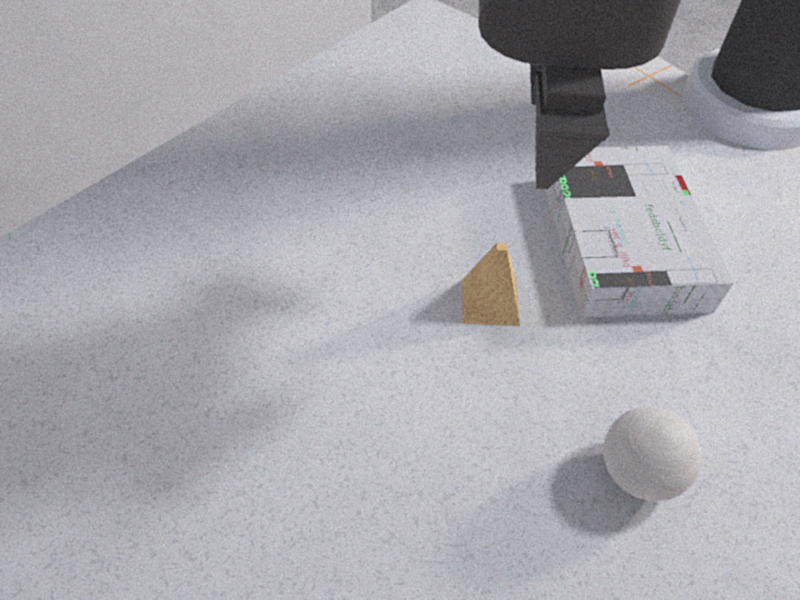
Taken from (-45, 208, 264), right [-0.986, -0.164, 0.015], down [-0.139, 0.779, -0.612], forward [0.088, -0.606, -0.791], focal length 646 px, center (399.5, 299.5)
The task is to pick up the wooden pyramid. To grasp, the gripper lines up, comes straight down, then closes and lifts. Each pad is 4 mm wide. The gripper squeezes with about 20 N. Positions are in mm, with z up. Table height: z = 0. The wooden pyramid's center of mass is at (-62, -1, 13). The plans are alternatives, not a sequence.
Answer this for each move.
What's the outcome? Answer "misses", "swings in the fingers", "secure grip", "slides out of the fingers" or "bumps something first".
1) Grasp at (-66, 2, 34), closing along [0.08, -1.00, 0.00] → secure grip
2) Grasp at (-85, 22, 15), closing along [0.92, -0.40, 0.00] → bumps something first
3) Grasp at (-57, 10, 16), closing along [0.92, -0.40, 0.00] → slides out of the fingers
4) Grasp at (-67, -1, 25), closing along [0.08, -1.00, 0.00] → secure grip
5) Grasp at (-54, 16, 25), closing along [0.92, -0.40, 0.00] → misses
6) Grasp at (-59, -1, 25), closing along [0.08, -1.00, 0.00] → secure grip
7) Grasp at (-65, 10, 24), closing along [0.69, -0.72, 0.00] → slides out of the fingers
